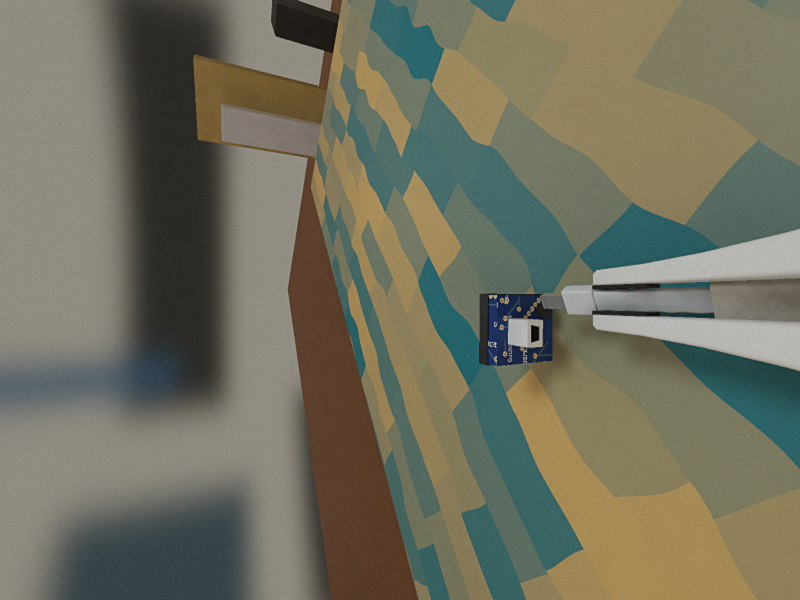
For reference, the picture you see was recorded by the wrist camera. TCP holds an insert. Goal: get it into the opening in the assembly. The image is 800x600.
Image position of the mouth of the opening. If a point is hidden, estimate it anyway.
(535,333)

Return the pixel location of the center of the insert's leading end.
(543,300)

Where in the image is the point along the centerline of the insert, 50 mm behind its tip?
(733,300)

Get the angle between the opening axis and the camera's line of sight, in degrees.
46 deg

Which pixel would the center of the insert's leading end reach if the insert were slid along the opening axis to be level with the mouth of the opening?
(536,300)

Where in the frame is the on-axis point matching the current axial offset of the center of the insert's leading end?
(542,334)

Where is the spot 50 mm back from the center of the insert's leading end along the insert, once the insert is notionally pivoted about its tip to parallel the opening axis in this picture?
(716,301)

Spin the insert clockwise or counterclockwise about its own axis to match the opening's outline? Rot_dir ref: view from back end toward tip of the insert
clockwise

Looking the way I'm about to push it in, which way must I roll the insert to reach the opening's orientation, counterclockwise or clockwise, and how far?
Clockwise, 31°.

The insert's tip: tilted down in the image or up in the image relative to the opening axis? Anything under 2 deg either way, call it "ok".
ok

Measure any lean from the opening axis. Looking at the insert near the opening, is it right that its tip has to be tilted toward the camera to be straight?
No

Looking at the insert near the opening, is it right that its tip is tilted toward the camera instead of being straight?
Yes
